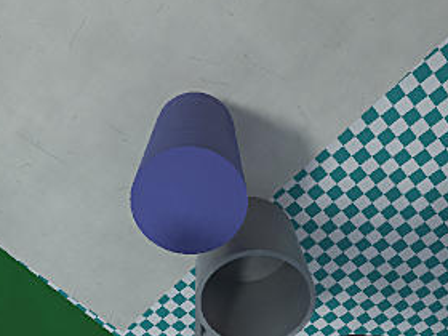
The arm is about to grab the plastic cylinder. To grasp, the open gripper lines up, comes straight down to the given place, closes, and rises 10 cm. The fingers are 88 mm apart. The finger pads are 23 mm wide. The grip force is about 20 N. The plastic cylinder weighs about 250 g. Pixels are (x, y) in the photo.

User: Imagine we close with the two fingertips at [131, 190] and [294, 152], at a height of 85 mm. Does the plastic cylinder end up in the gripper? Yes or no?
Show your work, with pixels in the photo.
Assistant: Way in: clear.
The fingers overlap it by 35 mm from their tips.
Width at the pads: 56 mm
Once gripped, the pads press on it head-on.
Weight: about 250 g
Center of mass: [192, 161], 0 mm horizontally from the middle of where it's gripped
The pads can hold that.
Answer: Yes
